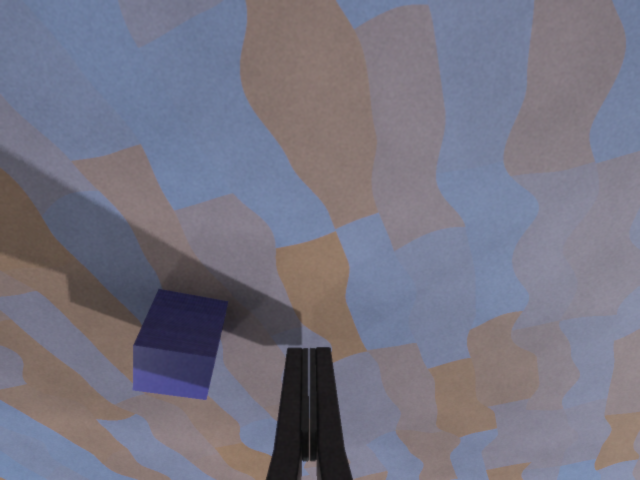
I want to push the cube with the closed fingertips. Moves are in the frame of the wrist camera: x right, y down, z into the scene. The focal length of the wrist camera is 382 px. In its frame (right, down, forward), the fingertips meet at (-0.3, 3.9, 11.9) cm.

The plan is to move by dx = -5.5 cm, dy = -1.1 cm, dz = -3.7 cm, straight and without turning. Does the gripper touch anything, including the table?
Yes

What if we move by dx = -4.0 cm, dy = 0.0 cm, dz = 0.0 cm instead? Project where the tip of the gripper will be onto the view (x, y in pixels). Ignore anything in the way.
(181, 363)
